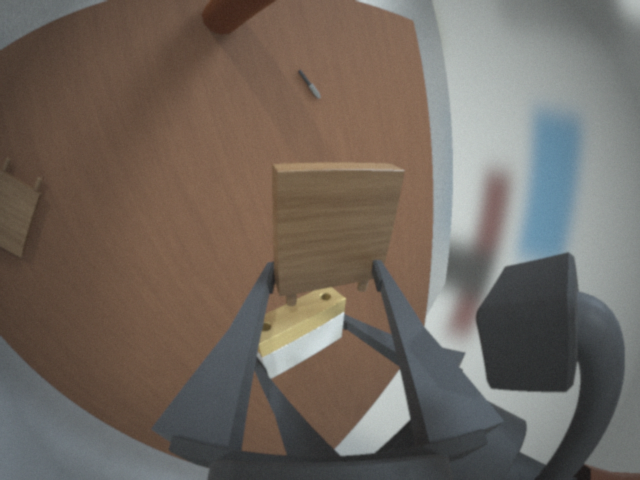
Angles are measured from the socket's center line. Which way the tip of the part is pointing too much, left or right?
It points too much to the left.
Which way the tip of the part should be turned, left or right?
It should be turned to the right.
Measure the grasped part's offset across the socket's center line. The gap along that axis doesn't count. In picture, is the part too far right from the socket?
Yes
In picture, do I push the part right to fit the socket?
No
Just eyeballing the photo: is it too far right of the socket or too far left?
It's too far right.
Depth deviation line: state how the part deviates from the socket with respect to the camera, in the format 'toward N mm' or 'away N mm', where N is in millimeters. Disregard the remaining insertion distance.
away 1.6 mm
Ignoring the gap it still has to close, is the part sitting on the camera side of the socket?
No
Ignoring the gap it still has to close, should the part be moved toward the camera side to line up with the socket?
Yes
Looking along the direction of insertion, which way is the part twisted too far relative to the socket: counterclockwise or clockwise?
clockwise
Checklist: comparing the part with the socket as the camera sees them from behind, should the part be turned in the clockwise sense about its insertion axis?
No
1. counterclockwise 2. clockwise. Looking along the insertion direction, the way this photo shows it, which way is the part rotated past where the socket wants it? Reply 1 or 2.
2
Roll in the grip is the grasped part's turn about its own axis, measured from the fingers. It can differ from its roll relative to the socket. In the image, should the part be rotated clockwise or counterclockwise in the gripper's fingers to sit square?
clockwise
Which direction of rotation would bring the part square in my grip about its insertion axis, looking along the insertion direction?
Clockwise
